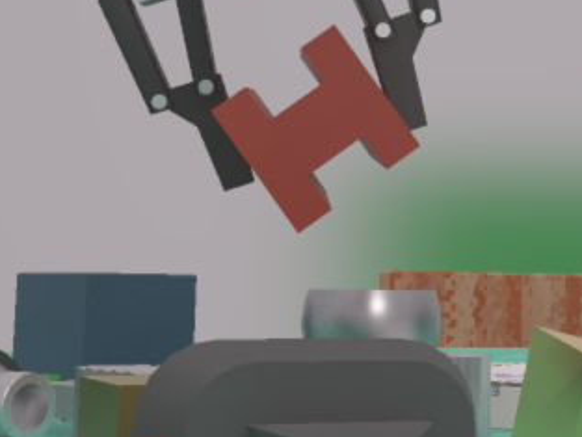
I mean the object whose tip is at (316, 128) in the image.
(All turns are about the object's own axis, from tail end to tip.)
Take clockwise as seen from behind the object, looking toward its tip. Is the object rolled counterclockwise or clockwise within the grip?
clockwise
